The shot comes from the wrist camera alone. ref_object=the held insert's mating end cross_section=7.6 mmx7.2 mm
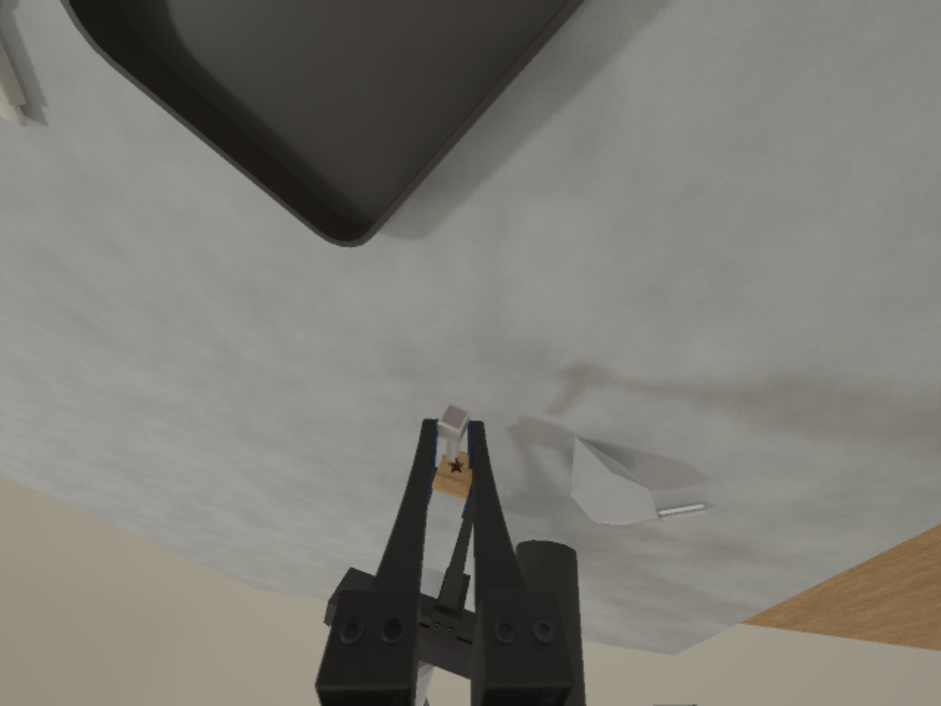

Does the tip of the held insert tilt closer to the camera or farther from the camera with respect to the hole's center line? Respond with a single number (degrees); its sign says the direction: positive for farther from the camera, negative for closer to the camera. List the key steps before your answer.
If it were straight, the held insert would be seen about 19° from end-on
It's seen about 18° from end-on
Its tail end leans 19 - 18 = 1° closer to the camera, so its tip points farther from the camera
Answer: 1

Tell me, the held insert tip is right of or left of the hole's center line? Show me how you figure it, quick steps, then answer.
Tip at (451, 456), hole at (456, 465)
Gap along the axis ≈ 11.2 mm
Pushed straight in, it lands at (450, 463)
Its miss has a component of 6.3 px left
Scale that way ≈ 1.83 px/mm
Offset = 6.3 / 1.83 = 3.4 mm
Answer: Left

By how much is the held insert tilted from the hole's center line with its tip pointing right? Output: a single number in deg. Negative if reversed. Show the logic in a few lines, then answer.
Tip at (451, 456)
50 mm back along its center line: (454, 417)
If it were straight, that would be at (455, 415)
The difference has a component of 1.0 px left
At about 2.47 px/mm, that's 1.0 / 2.47 = 0.4 mm
Its tail end leans asin(0.4 / 50) = 0° that way
Answer: 0

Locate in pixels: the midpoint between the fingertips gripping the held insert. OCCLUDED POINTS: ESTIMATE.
(453, 422)

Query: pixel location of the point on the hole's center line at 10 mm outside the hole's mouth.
(457, 459)

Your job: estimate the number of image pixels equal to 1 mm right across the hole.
1.8

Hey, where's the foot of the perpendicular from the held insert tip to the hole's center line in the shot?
(457, 459)
